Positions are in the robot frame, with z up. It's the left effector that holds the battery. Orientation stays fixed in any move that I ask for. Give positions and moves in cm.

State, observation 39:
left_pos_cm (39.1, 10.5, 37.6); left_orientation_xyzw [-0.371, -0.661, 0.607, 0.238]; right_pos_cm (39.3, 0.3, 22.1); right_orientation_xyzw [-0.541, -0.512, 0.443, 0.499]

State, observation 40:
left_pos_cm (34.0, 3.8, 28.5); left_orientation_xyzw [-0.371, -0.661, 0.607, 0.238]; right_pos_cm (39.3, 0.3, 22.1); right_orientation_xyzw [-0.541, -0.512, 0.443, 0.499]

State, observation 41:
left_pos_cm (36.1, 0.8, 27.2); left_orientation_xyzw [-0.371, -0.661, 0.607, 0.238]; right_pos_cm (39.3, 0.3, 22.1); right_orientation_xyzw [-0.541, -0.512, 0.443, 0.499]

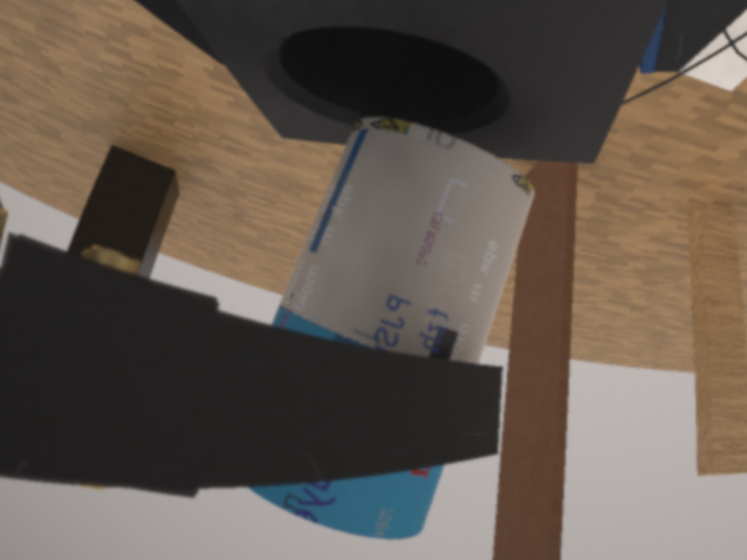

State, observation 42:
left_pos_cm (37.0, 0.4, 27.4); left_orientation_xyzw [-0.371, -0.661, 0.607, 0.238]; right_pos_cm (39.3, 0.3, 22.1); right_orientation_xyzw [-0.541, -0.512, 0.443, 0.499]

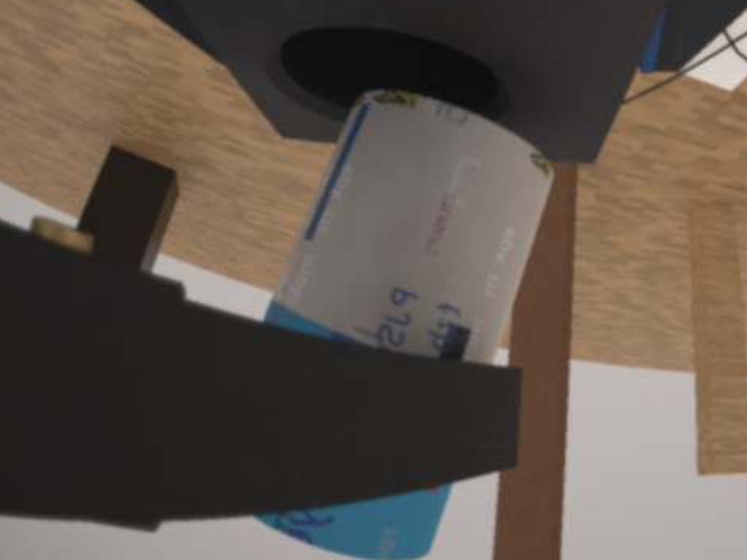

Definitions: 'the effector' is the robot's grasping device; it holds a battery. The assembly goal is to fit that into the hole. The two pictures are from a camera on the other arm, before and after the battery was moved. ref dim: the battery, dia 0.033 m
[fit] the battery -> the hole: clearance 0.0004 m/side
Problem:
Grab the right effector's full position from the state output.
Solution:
(39.3, 0.3, 22.1)
